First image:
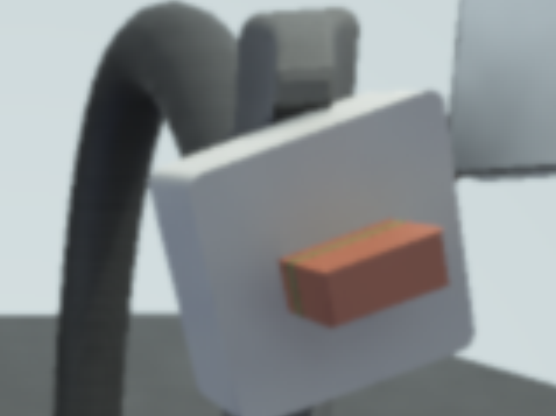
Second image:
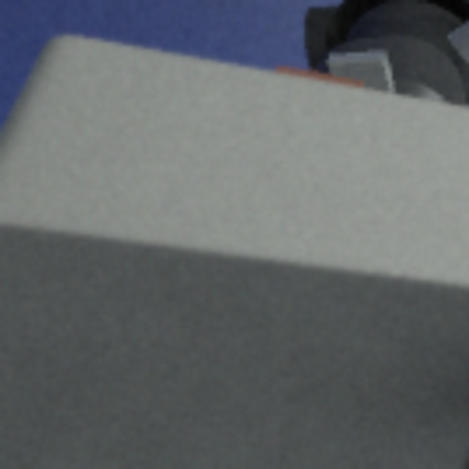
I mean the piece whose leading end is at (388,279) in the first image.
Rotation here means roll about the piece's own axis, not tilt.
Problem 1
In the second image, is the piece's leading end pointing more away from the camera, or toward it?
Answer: Away
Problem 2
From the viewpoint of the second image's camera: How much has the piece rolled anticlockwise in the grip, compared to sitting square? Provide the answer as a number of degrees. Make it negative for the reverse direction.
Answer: -19
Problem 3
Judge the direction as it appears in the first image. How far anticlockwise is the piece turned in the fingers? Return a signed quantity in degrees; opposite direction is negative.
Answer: 19
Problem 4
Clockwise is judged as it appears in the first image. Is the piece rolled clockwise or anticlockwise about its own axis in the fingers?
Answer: Anticlockwise
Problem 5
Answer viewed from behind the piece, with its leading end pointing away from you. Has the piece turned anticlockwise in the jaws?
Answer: No
